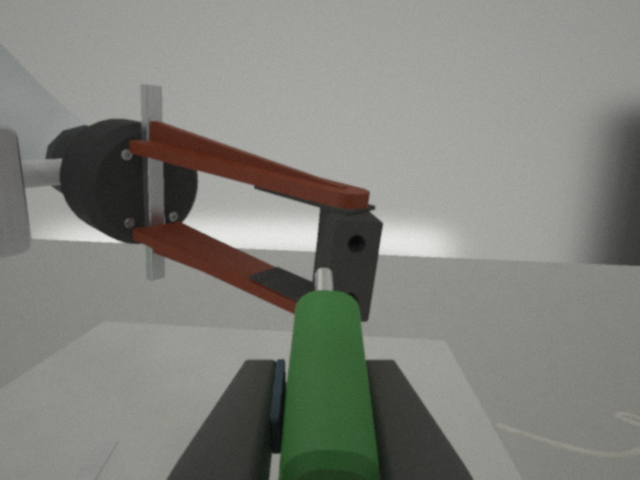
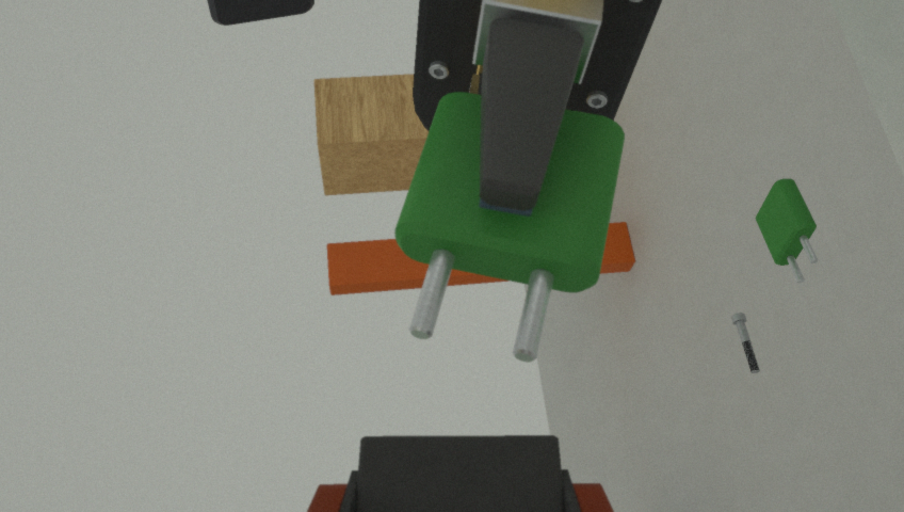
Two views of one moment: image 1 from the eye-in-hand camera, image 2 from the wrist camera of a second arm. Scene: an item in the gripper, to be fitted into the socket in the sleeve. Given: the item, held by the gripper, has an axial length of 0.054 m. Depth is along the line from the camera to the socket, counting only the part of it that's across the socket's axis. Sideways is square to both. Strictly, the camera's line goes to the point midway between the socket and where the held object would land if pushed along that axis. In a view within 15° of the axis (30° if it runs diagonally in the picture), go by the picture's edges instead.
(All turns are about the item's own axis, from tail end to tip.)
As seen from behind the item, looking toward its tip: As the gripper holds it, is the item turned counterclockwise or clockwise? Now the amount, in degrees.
Clockwise, 7°
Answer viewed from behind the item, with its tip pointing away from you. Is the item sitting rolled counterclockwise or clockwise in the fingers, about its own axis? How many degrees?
Clockwise, 7°
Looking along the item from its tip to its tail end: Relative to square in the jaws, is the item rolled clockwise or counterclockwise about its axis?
Counterclockwise
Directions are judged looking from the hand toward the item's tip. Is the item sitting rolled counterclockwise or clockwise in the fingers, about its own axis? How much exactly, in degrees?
Clockwise, 7°
